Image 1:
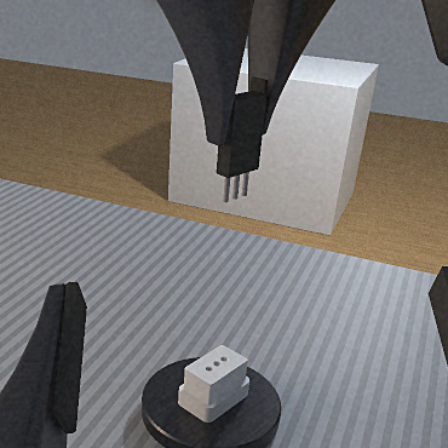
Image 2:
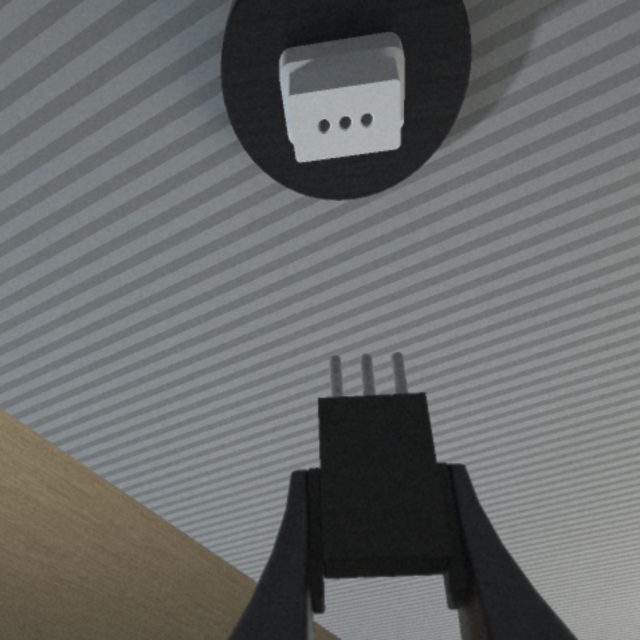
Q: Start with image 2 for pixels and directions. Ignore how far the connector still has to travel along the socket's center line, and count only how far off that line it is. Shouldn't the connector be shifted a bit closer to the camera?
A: No
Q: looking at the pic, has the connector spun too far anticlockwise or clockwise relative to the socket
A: clockwise
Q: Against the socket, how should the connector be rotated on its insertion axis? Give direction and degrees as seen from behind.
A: Anticlockwise 4°
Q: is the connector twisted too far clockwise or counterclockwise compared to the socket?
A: clockwise
